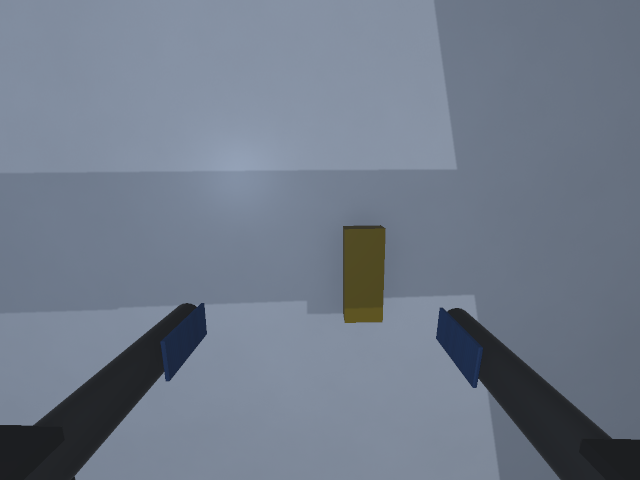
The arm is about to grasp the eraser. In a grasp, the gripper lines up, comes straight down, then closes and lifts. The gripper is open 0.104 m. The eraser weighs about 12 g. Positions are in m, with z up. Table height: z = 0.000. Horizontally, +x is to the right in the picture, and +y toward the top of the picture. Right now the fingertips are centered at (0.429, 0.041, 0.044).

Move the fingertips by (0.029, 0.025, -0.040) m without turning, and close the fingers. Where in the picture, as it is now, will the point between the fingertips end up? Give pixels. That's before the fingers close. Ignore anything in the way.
(371, 246)

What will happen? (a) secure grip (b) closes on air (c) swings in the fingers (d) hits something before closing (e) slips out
a

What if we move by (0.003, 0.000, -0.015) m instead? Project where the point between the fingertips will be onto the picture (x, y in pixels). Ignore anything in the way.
(327, 305)

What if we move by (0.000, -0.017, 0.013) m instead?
(320, 374)

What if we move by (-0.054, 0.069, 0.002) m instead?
(182, 160)
